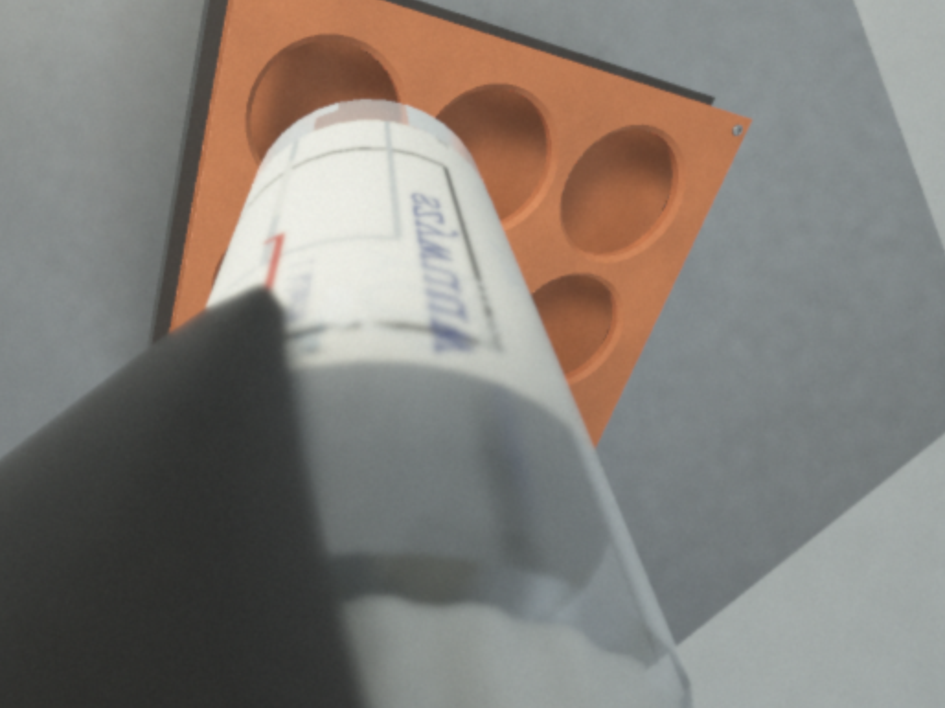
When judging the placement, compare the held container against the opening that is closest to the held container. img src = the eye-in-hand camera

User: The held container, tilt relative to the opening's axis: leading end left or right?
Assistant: right

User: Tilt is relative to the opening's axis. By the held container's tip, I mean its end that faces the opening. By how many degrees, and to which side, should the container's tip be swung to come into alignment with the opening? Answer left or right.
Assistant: 14.2 degrees, left

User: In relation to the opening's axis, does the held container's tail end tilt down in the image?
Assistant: yes

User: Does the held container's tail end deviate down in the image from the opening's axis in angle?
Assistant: yes

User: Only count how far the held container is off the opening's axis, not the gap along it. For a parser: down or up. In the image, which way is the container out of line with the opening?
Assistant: down

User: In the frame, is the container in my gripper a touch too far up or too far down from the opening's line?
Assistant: down

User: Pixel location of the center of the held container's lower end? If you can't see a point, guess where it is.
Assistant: [367, 212]

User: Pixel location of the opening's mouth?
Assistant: [330, 124]

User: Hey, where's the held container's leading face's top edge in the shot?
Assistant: [368, 107]

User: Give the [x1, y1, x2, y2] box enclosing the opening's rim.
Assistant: [251, 41, 403, 200]

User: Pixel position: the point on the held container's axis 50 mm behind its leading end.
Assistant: [370, 368]

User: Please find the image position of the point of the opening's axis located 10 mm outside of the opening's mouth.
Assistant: [336, 129]

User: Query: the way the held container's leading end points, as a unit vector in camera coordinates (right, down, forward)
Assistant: [0.01, -0.54, 0.84]

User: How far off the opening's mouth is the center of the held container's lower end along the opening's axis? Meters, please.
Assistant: 0.0944 m

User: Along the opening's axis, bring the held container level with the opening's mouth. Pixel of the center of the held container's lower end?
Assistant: [295, 129]

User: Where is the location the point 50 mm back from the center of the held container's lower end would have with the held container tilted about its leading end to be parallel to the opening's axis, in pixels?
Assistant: [463, 322]
